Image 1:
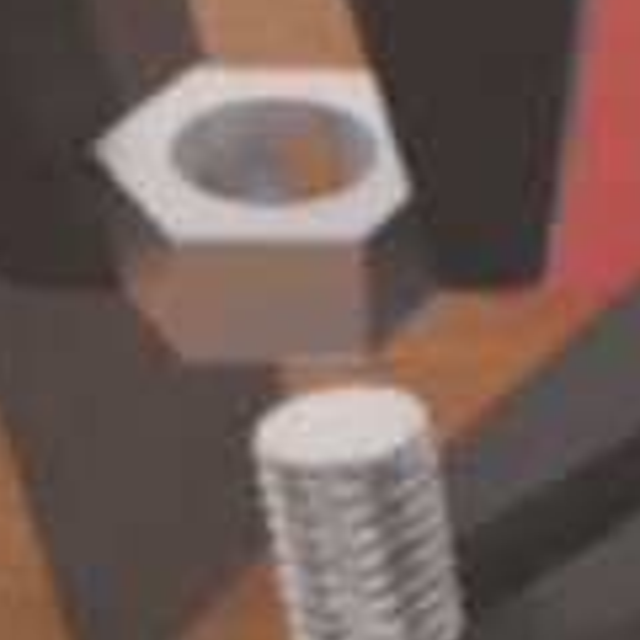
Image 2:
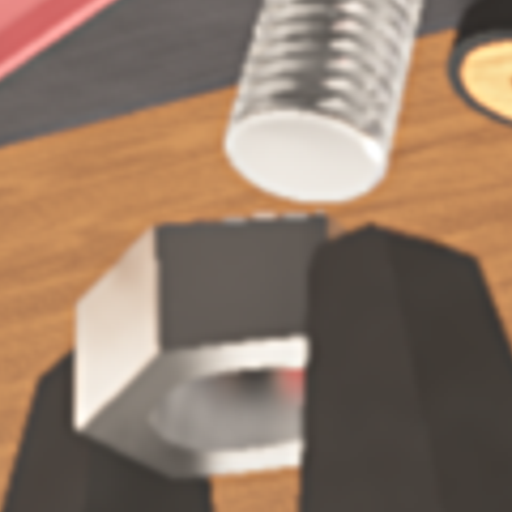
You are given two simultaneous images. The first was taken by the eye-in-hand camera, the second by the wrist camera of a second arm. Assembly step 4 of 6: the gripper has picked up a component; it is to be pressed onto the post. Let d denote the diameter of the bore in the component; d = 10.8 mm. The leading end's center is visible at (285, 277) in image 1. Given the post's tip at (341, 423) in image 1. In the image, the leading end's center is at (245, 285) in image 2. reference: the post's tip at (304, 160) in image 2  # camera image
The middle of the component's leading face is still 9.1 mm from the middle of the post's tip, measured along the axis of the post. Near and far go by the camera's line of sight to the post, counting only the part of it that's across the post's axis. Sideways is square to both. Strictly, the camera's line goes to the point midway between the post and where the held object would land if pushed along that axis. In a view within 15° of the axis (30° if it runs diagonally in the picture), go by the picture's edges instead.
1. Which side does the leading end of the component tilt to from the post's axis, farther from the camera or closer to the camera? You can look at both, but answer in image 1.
farther
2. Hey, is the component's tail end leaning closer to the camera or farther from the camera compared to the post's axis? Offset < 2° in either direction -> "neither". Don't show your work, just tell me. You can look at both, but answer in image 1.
closer
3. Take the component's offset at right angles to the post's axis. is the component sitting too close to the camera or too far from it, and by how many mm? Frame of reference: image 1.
too far from the camera, 1.2 mm
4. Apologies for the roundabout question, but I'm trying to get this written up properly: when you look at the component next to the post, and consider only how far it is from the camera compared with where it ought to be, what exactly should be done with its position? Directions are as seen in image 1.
Move it closer to the camera
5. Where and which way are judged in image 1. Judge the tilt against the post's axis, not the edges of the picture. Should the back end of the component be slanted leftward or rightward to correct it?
It should be slanted leftward.
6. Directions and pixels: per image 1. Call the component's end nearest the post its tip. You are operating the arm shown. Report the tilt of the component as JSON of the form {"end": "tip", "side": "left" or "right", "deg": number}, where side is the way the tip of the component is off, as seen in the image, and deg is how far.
{"end": "tip", "side": "left", "deg": 5}
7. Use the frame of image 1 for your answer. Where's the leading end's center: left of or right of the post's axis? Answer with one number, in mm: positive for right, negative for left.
-1.6
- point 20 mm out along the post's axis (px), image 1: (283, 95)
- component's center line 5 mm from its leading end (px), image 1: (279, 203)
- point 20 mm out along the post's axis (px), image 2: (233, 442)
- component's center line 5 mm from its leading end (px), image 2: (249, 357)
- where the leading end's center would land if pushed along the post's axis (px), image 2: (277, 166)
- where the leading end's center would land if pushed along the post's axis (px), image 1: (312, 418)
